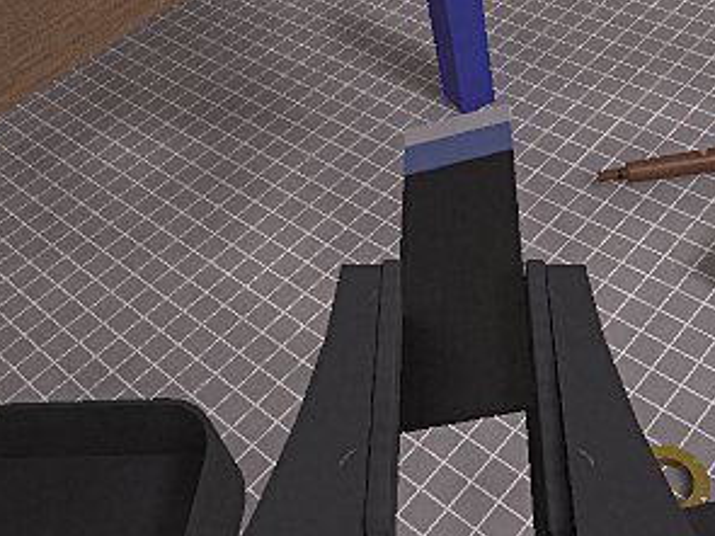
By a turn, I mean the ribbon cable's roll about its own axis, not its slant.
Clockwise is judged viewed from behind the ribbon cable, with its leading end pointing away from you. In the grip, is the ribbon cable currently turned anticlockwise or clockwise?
Anticlockwise
